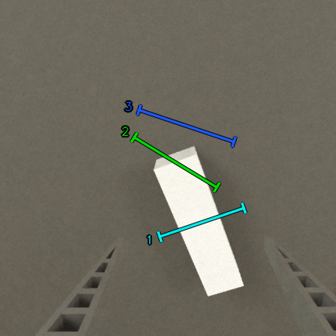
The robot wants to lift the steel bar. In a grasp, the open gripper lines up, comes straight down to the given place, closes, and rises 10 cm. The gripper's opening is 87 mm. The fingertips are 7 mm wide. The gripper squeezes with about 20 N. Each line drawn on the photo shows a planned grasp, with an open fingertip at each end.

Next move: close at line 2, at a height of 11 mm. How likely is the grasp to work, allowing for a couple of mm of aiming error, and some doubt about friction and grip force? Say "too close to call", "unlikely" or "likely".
unlikely
